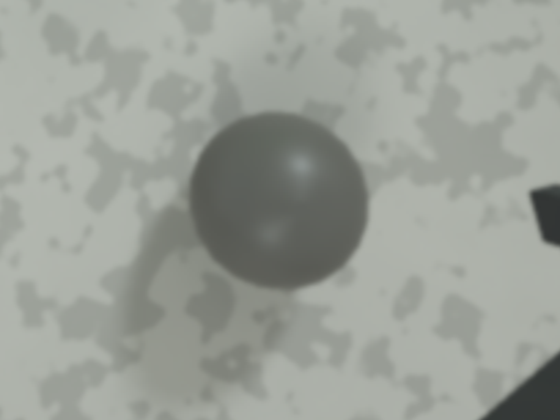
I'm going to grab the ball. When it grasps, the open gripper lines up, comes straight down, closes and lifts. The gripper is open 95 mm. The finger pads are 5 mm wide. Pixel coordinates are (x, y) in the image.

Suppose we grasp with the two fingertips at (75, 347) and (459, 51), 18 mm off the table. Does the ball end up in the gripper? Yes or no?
Yes
